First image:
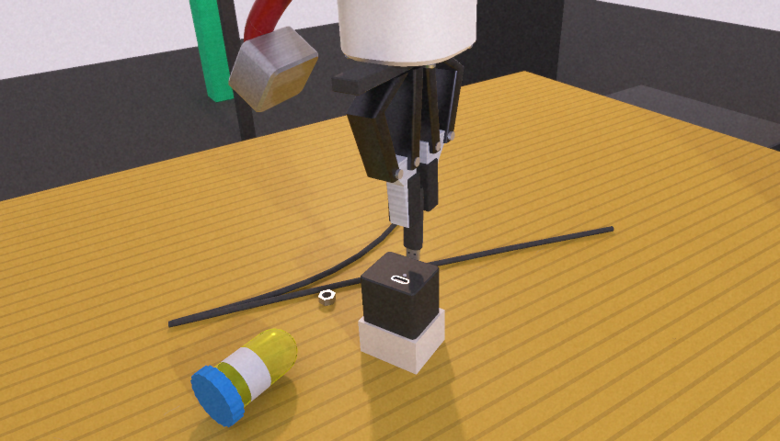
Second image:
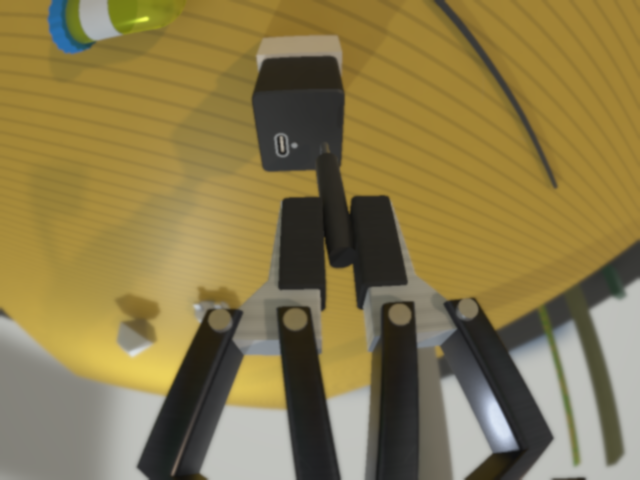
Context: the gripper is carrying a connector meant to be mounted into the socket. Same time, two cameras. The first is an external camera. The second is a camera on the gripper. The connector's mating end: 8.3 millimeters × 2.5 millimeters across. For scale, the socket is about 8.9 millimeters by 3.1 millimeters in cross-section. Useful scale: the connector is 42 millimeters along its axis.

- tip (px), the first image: (412, 257)
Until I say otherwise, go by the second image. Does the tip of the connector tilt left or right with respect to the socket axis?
left
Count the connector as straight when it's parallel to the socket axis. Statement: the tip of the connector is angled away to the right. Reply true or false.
false
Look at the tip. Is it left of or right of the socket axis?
right
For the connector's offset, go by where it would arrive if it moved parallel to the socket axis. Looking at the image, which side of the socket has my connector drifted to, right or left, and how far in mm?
Right, 14 mm
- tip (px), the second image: (324, 151)
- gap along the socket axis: 5 mm
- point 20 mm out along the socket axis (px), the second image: (278, 185)
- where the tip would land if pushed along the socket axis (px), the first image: (413, 265)
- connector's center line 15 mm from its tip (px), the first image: (413, 233)
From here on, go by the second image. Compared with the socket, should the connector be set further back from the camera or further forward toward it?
Further back
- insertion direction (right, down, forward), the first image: [0.04, 0.86, 0.50]
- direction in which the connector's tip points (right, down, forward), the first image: [0.01, 0.89, 0.46]
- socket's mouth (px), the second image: (281, 145)
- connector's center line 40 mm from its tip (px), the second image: (340, 251)
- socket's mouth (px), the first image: (400, 279)
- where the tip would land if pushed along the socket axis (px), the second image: (323, 142)
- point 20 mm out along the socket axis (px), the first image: (399, 247)
